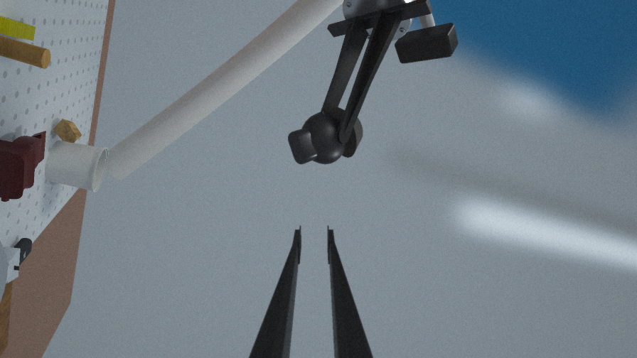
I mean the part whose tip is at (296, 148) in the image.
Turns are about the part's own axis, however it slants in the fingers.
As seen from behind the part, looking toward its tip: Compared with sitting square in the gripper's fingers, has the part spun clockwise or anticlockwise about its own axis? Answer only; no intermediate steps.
clockwise
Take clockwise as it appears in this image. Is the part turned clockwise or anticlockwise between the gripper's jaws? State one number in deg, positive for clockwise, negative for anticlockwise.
-14
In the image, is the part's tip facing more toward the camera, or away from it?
toward
